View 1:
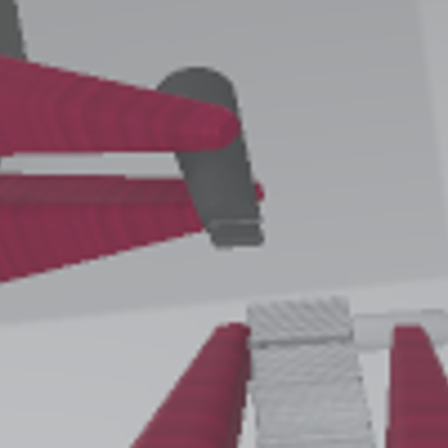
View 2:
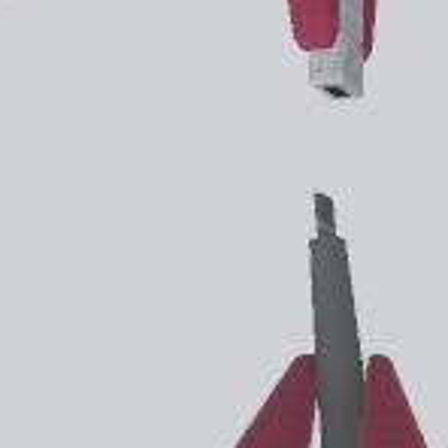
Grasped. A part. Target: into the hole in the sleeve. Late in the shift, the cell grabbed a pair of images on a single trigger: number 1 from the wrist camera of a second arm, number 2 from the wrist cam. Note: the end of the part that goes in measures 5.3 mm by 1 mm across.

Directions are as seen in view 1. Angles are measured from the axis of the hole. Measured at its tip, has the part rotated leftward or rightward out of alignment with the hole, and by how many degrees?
Rightward, 5°
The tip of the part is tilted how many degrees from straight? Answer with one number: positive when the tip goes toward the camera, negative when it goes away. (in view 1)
+7°
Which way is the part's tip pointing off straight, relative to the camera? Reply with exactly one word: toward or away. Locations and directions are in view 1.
toward
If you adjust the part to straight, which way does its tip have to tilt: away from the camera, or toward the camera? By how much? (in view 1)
Away from the camera, 7 degrees
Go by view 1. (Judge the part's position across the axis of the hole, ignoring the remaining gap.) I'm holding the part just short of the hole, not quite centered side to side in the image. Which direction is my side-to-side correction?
Rightward.
